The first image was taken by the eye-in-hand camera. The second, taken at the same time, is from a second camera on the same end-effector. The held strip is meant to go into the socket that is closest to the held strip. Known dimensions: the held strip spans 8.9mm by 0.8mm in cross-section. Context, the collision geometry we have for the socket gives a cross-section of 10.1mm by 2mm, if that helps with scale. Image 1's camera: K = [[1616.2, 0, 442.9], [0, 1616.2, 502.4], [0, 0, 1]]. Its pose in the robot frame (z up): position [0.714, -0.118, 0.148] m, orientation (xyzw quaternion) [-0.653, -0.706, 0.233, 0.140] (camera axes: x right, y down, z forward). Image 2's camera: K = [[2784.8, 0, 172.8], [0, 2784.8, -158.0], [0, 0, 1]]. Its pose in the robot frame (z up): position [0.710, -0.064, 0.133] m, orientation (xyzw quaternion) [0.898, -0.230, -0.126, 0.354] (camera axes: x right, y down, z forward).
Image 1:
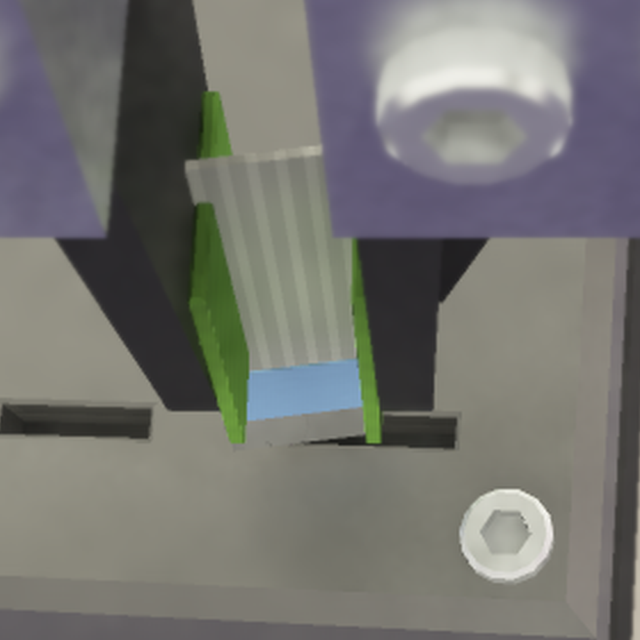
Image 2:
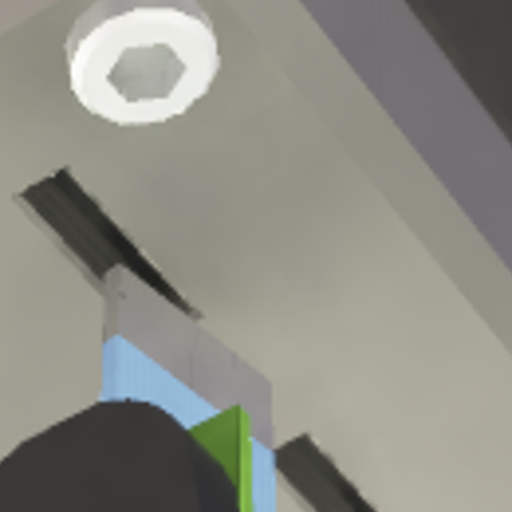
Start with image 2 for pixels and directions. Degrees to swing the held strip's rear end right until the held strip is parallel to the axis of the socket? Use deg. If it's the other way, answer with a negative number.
10
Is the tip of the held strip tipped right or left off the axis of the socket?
right
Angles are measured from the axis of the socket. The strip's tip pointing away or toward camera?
away
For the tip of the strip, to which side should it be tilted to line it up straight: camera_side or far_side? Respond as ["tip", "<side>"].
["tip", "camera_side"]
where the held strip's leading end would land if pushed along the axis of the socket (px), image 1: x=310, y=443
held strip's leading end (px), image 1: x=305, y=436
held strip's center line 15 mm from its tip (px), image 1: x=282, y=319
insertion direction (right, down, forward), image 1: [0.13, 0.26, 0.96]
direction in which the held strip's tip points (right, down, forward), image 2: [0.00, -0.56, 0.83]
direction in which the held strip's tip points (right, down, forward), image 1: [0.00, 0.38, 0.93]
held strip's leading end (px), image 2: x=189, y=328
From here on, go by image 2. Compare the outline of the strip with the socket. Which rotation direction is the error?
Counterclockwise
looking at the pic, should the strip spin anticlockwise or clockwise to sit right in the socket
clockwise
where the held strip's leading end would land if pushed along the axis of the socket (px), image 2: x=182, y=301
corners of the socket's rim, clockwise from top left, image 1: x=297, y=411, x=456, y=415, x=454, y=447, x=294, y=442
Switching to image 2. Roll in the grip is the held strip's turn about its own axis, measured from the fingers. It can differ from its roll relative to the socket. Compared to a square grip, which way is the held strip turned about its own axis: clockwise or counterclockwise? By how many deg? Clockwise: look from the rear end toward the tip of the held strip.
8° counterclockwise
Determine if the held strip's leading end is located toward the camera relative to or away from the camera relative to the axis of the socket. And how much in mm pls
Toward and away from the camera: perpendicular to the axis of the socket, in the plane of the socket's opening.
3 mm away
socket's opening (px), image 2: x=109, y=258
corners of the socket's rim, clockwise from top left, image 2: x=20, y=198, x=64, y=173, x=194, y=315, x=152, y=339
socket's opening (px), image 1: x=374, y=429
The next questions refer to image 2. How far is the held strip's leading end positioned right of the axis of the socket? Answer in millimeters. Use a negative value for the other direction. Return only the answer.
2
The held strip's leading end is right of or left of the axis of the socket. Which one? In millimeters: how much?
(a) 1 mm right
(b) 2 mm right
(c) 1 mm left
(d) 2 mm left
b
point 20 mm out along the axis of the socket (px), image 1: x=306, y=310
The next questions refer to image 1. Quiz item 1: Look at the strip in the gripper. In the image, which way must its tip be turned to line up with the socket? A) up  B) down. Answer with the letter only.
A
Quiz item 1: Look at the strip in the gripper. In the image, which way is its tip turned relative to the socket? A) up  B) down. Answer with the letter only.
B
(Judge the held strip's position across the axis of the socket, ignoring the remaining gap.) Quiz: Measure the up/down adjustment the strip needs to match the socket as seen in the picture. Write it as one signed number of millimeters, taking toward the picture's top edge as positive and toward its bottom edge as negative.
+1 mm
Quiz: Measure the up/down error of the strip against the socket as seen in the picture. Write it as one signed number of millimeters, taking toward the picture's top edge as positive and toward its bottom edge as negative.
-1 mm
